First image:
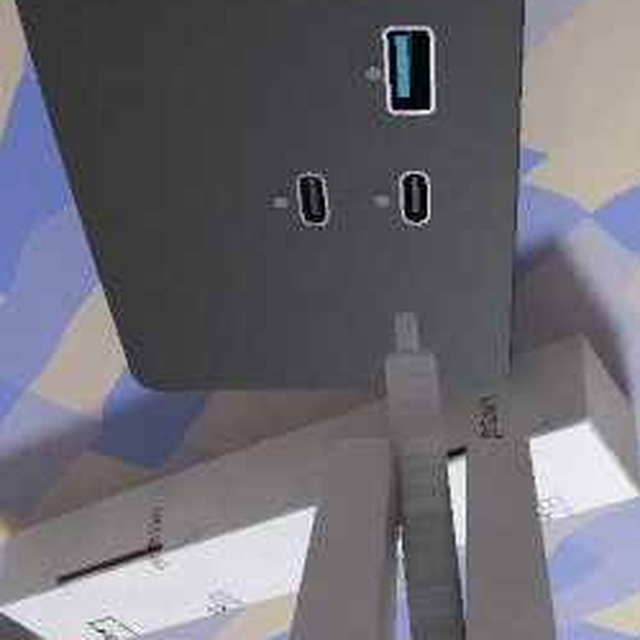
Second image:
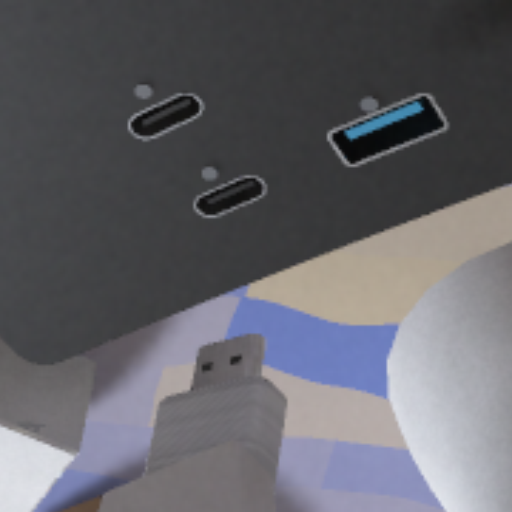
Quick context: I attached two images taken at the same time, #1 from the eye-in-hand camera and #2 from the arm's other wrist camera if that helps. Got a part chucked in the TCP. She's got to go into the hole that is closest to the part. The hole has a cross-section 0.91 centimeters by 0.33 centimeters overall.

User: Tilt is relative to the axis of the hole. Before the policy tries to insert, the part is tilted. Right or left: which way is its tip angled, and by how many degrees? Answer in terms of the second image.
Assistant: Right, 3 degrees
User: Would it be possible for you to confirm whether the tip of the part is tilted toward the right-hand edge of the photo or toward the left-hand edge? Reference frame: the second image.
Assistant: It is tilted toward the right-hand edge.
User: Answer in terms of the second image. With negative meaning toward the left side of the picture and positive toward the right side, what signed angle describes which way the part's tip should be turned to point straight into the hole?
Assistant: -3°
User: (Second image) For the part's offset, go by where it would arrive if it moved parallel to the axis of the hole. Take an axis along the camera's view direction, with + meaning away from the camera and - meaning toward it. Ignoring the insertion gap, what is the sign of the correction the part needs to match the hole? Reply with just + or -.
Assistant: +
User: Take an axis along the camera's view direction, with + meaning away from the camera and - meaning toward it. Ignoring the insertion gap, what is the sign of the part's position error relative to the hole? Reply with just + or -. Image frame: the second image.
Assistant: -
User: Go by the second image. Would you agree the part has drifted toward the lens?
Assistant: Yes
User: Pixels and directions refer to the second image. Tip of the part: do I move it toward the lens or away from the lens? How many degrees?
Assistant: Away from the lens, 10°
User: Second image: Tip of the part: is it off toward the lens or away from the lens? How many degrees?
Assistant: Toward the lens, 10°
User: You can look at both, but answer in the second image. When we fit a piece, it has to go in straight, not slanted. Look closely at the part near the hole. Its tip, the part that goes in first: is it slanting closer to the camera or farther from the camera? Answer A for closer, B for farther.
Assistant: A
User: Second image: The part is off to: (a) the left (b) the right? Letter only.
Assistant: b
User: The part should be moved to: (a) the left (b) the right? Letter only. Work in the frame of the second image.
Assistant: a
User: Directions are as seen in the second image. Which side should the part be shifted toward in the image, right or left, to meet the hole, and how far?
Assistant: Left, 2 mm
